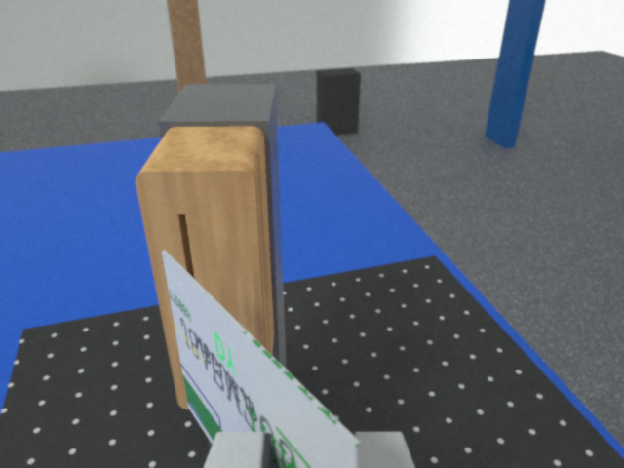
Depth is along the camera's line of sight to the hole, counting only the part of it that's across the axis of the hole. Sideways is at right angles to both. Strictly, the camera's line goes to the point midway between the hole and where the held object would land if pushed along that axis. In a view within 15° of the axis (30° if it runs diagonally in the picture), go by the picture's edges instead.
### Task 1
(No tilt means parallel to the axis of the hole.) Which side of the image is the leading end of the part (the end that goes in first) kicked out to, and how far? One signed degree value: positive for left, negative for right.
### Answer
27°
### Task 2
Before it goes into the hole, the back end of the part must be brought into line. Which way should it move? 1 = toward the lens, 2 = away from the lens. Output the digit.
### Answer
2
